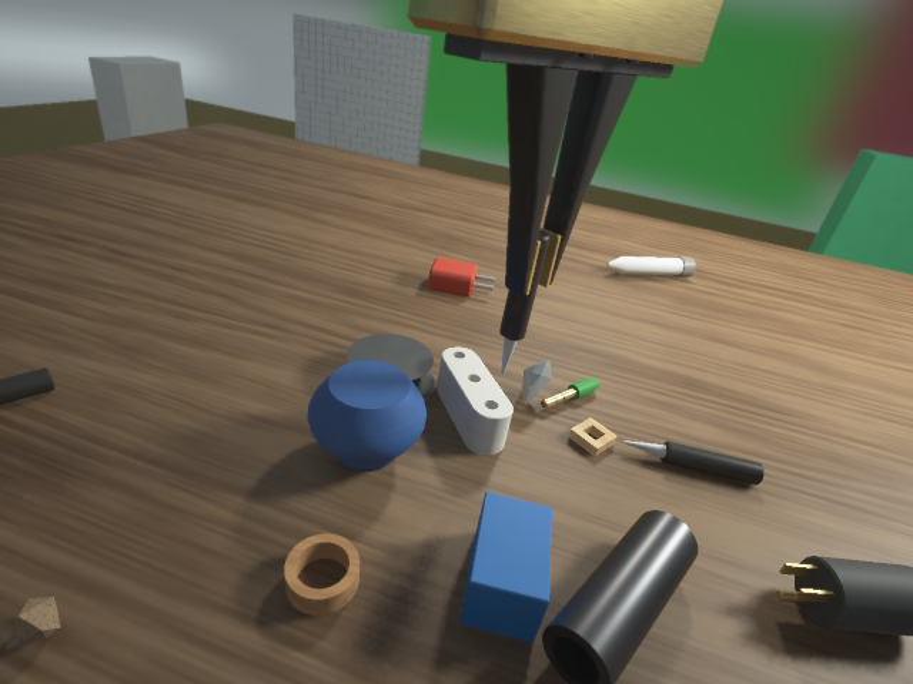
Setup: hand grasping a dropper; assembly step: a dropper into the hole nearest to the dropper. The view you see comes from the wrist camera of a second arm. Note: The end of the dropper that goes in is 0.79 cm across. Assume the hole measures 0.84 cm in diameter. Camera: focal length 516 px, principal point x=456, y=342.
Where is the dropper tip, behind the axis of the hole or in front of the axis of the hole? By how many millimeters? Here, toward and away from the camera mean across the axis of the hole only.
in front, 1 mm
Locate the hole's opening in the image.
x=491, y=404
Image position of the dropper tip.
x=502, y=373
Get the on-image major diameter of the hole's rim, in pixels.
15 px
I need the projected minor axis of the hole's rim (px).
9 px
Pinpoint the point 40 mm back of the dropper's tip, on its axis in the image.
x=517, y=310
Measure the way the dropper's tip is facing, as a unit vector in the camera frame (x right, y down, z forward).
[-0.15, 0.84, 0.51]
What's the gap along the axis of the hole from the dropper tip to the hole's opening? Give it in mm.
23 mm
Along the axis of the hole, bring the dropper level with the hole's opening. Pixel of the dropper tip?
x=494, y=407
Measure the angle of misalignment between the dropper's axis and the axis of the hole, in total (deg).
1 deg
